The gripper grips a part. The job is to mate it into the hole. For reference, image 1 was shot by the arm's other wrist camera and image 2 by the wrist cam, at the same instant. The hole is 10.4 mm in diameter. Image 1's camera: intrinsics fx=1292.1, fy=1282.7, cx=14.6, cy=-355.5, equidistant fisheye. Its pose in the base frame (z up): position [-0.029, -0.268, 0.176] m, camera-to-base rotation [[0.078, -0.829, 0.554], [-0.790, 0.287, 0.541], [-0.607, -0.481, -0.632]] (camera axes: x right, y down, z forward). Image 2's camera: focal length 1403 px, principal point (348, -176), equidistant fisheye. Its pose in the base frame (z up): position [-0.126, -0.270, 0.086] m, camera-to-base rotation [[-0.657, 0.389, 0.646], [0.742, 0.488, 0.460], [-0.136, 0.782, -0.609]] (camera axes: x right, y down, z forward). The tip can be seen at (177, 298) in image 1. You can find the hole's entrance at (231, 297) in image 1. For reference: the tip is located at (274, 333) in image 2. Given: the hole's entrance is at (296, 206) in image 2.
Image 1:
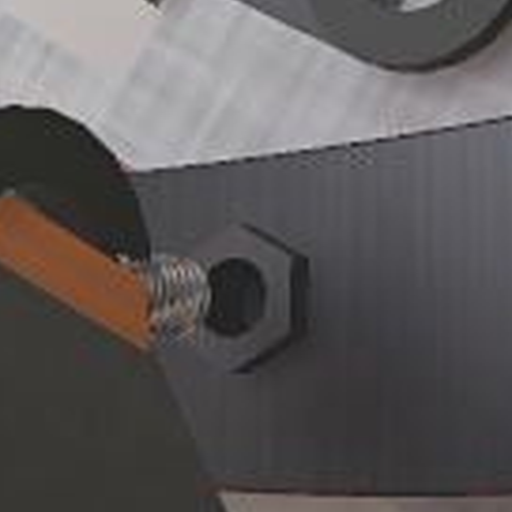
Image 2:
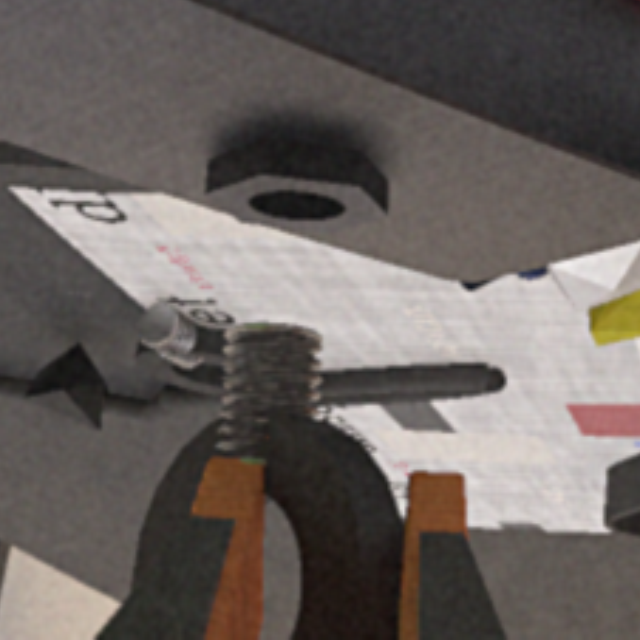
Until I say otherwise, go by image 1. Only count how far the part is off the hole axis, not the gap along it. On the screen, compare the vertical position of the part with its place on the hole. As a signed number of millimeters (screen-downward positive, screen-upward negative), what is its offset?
+0.9 mm
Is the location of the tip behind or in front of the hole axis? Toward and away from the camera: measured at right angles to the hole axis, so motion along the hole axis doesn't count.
In front
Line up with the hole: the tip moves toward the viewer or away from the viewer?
Away
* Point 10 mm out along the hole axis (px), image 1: (183, 291)
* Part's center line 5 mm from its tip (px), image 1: (150, 295)
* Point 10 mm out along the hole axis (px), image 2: (289, 297)
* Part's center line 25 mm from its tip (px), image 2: (260, 579)
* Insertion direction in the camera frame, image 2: [0.06, -0.83, 0.56]
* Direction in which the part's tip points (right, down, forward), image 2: [0.04, -0.83, 0.56]
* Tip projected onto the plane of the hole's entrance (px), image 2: (285, 197)
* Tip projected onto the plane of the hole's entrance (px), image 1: (248, 307)
